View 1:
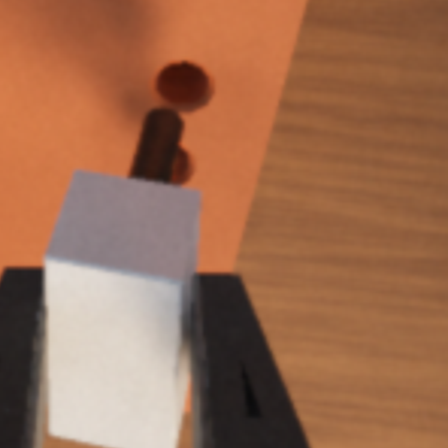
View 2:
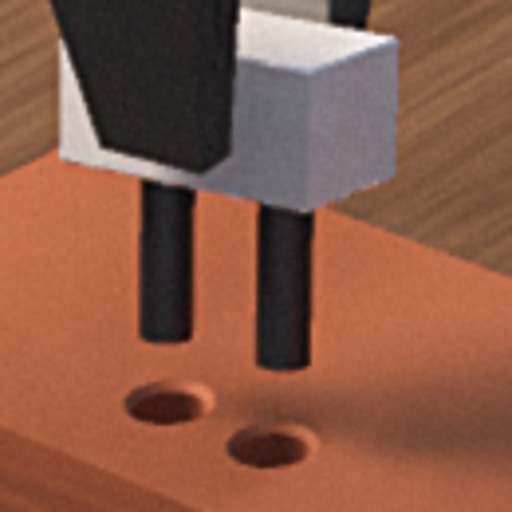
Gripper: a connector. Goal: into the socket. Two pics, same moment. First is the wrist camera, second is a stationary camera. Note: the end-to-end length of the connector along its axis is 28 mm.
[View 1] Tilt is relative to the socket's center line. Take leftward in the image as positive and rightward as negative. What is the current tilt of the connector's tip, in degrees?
-11°

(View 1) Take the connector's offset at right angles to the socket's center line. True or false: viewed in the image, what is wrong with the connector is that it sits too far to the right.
False

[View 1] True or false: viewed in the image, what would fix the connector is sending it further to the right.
True

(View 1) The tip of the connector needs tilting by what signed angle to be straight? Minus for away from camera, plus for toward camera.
-2°

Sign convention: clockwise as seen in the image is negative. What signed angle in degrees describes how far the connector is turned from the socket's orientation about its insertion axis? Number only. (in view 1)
9

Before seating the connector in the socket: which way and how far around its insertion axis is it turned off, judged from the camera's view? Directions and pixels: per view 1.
counterclockwise 9°

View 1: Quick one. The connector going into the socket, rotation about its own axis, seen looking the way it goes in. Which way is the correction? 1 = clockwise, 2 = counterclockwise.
1
